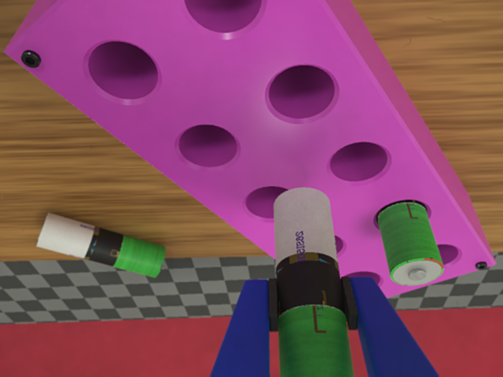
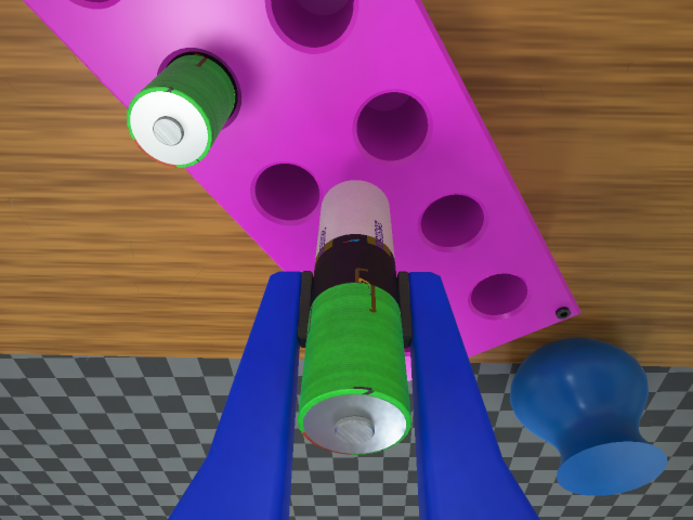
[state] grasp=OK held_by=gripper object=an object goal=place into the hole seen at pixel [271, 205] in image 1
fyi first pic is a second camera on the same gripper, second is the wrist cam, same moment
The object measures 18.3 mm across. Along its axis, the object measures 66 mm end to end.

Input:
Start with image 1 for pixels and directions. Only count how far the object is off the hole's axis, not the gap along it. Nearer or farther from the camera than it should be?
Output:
nearer
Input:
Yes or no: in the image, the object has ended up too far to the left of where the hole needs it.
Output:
No
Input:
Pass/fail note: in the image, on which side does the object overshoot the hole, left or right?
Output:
Right
